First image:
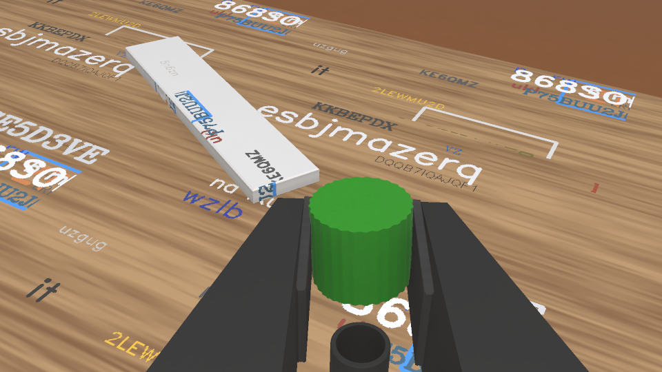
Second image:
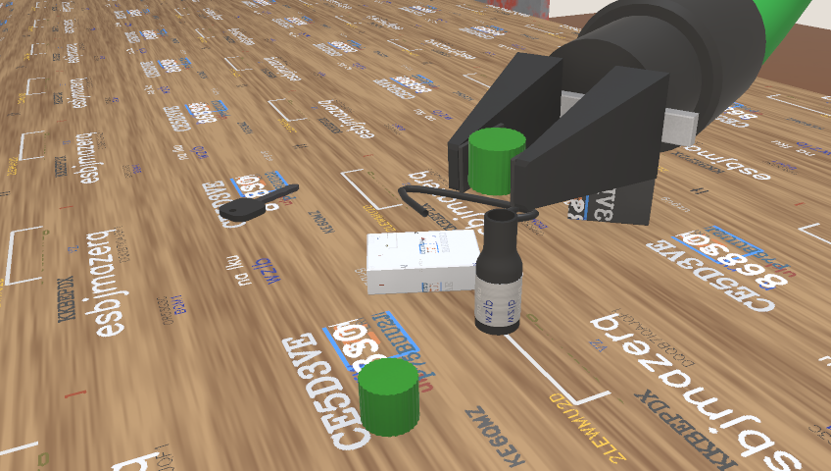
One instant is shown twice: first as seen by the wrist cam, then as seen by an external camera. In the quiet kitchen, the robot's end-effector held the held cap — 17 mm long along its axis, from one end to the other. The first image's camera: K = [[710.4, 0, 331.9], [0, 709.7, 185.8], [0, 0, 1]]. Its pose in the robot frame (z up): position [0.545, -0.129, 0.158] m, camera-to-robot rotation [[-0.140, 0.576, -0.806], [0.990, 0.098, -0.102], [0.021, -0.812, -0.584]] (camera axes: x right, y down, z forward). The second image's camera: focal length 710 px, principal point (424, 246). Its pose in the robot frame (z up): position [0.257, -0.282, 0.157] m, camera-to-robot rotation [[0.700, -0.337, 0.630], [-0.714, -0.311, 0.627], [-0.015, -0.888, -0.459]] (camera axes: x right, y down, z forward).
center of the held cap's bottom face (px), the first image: (361, 273)
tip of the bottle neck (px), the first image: (360, 343)
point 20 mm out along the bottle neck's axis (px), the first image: (365, 271)
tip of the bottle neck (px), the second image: (501, 215)
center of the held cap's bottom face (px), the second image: (495, 182)
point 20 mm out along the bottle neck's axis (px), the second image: (503, 163)
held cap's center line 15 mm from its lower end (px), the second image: (497, 143)
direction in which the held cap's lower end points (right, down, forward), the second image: [0.03, 0.84, 0.54]
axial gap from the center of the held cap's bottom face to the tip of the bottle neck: 14.7 mm
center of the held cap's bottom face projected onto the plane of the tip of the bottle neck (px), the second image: (494, 220)
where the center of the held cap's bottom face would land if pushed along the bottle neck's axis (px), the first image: (358, 325)
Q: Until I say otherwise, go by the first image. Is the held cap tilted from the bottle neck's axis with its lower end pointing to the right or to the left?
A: right
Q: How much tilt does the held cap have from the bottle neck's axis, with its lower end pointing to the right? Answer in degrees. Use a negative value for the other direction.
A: +3
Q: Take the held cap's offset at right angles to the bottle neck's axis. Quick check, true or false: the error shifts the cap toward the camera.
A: False
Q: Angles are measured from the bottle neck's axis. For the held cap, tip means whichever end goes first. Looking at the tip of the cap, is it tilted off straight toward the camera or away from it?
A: Toward
